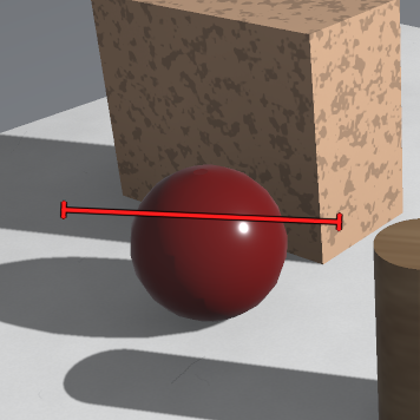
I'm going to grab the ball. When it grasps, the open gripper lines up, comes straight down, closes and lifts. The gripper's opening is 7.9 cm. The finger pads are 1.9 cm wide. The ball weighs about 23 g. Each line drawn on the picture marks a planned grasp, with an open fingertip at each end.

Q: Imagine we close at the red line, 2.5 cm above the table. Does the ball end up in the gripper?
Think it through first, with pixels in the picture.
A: Open fingertips: [63, 209] and [339, 222]
Way in: clear.
The fingers overlap it by 1.7 cm from their tips.
Width at the pads: 4.0 cm
Once gripped, the pads press on it about 10° from head-on.
Weight: about 23 g
Center of mass: [209, 243], 0.8 cm horizontally from the middle of where it's gripped
The pads can hold that.
Answer: Yes
